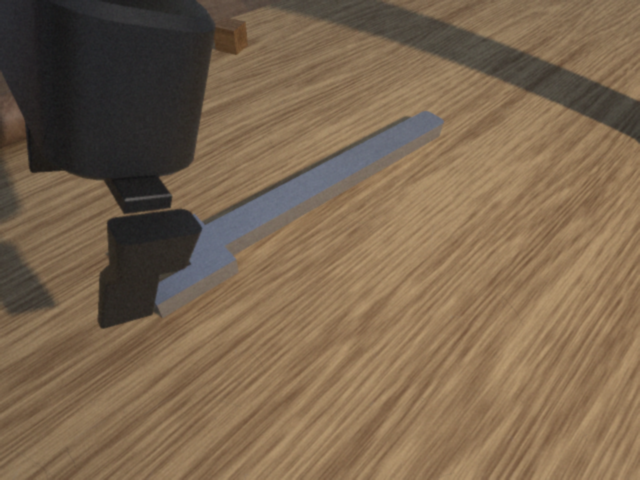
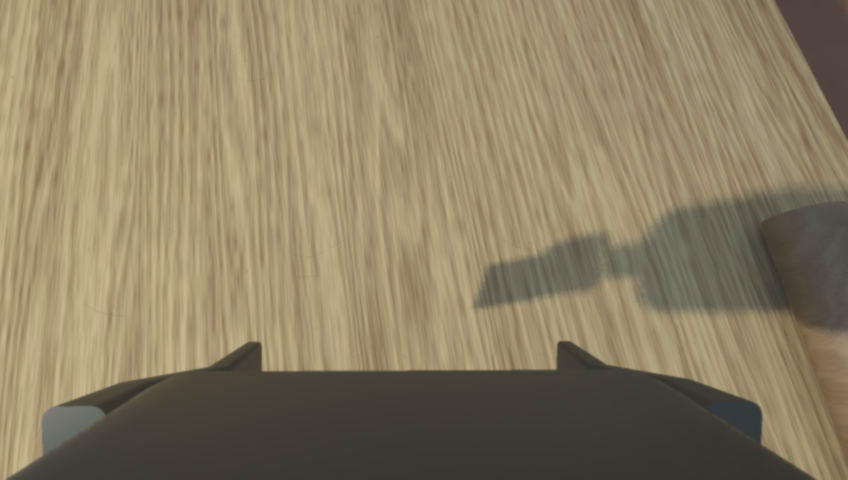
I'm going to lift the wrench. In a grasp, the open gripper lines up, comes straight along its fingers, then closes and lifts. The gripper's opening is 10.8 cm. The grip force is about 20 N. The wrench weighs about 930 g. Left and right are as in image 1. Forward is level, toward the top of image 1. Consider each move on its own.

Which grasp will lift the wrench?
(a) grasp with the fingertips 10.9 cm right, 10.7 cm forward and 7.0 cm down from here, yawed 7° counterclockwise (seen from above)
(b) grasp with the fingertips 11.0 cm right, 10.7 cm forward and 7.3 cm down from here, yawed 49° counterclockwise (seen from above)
(a)

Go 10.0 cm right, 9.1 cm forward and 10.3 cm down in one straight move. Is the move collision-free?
No

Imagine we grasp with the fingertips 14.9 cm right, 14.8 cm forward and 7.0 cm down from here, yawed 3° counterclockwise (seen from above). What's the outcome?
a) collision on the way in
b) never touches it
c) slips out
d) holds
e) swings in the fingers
e

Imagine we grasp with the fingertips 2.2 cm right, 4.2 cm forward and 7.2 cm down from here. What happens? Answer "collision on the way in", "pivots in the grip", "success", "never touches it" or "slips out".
pivots in the grip

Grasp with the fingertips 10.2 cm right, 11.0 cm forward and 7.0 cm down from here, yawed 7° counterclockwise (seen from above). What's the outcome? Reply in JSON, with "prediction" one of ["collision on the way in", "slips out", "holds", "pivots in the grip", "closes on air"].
{"prediction": "holds"}

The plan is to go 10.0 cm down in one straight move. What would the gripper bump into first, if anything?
The table

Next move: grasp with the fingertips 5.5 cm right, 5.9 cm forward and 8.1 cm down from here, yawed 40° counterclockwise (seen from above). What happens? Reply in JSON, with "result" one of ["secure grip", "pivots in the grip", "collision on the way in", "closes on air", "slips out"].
{"result": "collision on the way in"}

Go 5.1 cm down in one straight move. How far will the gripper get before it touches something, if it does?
All the way

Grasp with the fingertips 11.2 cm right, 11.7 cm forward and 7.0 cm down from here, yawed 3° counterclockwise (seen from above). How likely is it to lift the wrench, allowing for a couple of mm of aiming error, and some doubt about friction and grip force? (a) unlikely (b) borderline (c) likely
b

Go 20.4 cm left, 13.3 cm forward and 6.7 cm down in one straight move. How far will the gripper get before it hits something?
About 17.3 cm
